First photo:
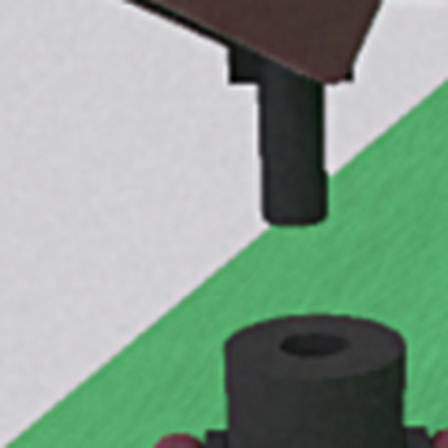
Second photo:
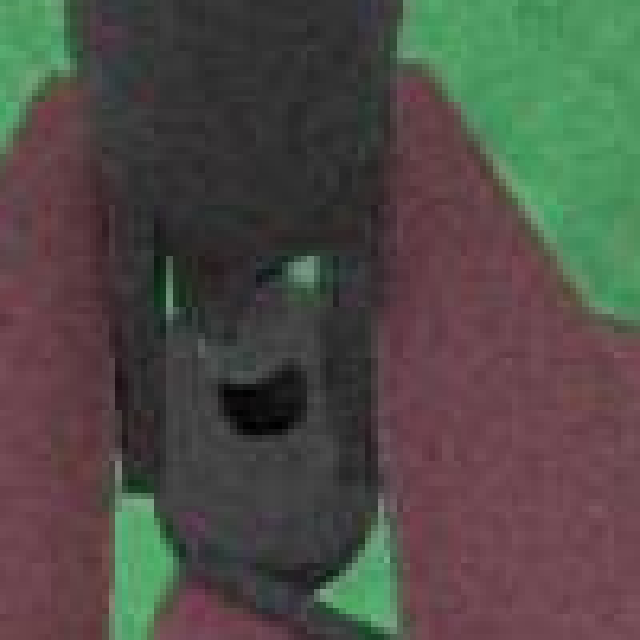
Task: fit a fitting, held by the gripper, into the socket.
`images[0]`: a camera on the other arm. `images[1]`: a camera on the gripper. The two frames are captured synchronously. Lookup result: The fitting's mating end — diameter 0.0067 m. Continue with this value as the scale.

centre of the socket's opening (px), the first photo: (314, 344)
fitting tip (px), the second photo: (244, 340)
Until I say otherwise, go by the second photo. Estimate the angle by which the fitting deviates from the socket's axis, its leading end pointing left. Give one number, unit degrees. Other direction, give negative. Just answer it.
0
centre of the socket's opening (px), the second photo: (263, 391)
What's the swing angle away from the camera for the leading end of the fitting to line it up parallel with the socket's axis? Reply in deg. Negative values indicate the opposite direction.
0
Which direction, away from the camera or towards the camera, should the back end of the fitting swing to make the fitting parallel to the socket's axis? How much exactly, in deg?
0°
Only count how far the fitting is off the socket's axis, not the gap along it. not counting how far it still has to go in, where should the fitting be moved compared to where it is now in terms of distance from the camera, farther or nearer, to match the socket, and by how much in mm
farther, 1 mm
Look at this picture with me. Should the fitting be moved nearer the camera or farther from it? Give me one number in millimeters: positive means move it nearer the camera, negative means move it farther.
-1 mm
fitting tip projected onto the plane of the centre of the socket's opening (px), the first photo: (297, 342)
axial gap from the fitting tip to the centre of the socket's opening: 13 mm
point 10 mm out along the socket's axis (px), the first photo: (312, 251)
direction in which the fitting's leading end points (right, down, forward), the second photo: [0.01, 0.51, 0.86]
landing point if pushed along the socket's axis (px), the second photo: (246, 408)
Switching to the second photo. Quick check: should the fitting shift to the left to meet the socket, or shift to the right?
It should shift to the right.
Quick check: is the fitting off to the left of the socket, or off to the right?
It's off to the left.
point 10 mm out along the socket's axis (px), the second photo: (263, 340)
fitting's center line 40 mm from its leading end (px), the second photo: (234, 67)
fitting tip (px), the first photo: (294, 218)
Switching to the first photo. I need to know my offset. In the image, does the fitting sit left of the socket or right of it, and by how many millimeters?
Left of it, 2 mm
